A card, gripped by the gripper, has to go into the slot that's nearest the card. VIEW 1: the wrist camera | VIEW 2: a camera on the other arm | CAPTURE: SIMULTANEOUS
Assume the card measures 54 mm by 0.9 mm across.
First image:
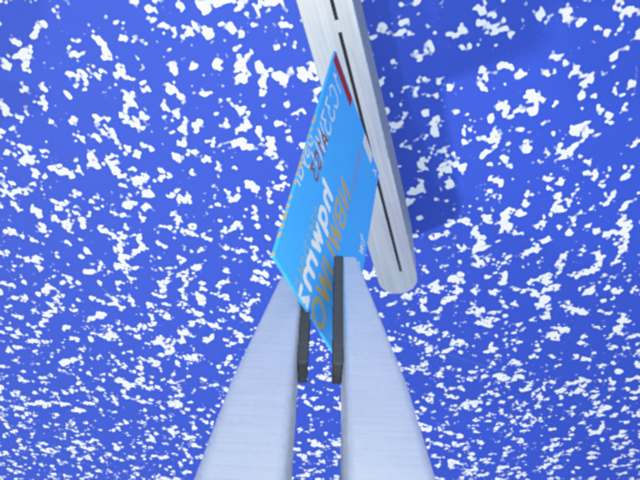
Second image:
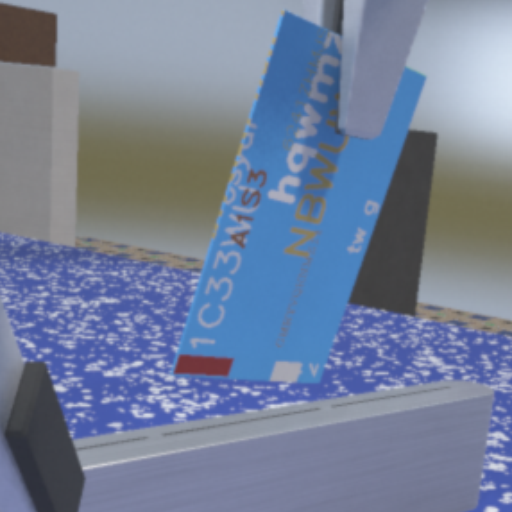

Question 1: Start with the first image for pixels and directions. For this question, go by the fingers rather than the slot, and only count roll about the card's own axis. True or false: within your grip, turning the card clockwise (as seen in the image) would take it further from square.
False
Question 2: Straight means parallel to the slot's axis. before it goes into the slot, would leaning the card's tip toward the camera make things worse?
yes
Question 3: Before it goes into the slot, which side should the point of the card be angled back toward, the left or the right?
It should be angled back toward the left.
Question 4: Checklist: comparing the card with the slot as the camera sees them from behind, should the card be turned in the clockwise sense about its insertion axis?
Yes
